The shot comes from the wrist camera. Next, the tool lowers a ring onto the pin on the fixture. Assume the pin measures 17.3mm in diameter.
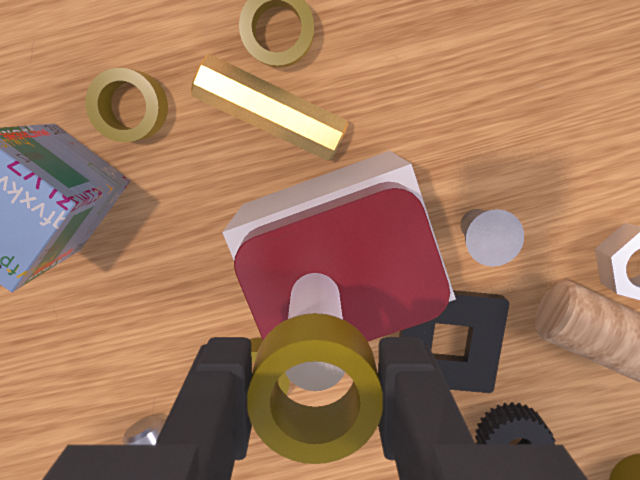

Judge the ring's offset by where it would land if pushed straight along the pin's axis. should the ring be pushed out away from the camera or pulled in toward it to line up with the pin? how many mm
pulled in toward the camera, 1.7 mm
